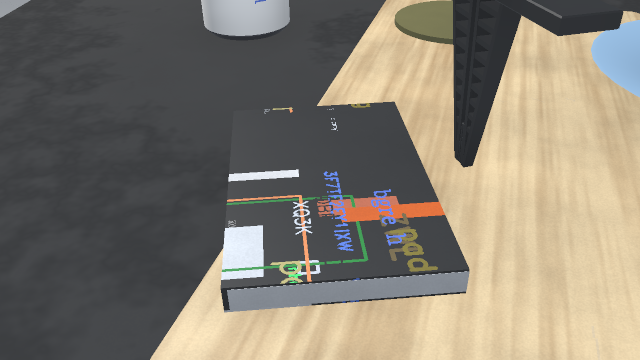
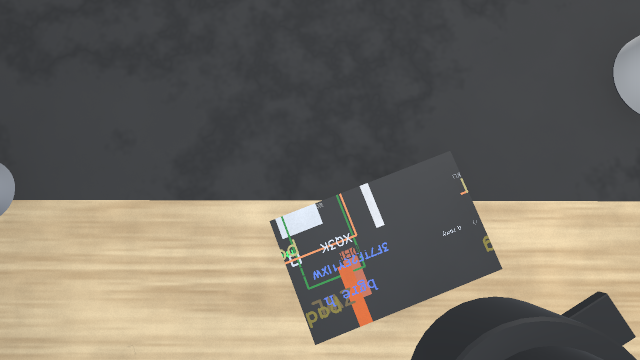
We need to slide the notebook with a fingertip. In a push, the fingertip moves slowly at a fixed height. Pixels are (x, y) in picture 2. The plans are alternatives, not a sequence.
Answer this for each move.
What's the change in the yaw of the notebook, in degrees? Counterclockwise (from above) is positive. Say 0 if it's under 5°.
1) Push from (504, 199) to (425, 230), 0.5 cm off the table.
0
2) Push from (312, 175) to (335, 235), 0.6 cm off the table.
15
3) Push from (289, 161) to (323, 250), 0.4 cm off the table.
19
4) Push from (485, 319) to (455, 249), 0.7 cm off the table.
13
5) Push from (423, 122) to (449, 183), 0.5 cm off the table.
-12
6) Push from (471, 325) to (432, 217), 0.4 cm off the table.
29
